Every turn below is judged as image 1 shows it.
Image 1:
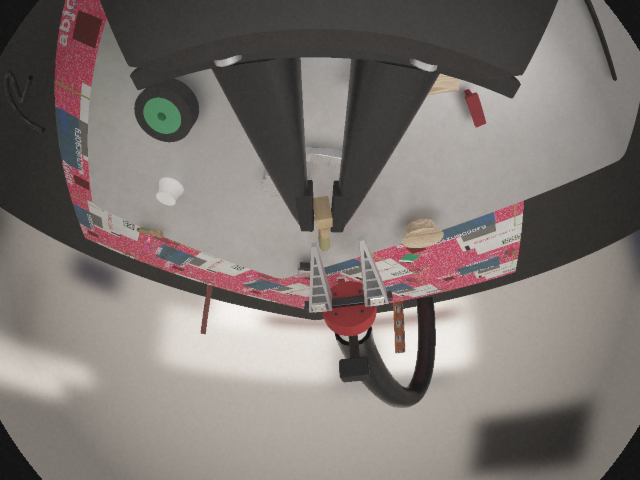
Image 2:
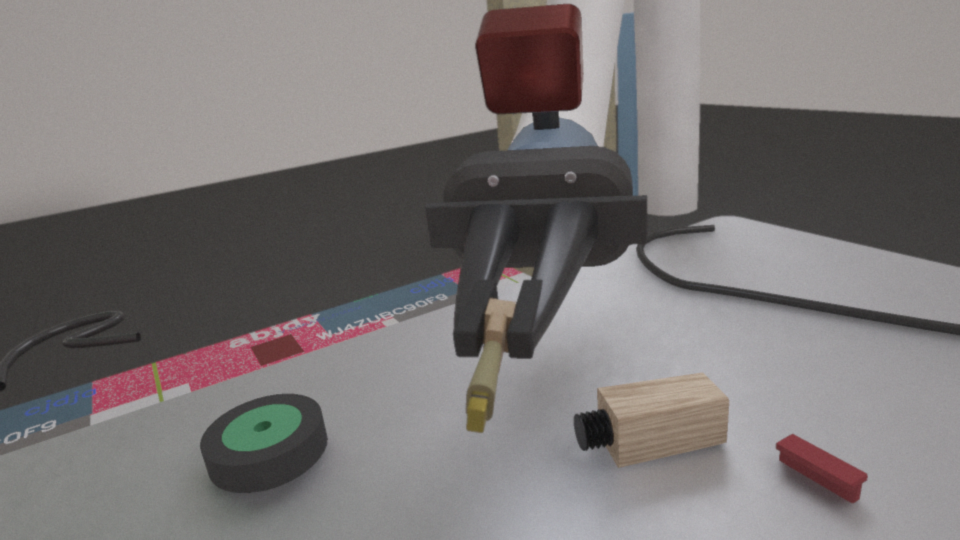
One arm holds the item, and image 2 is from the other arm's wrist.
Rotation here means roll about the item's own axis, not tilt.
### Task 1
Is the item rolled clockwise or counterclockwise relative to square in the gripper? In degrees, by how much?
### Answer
9° counterclockwise
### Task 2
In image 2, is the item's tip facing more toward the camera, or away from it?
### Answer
toward
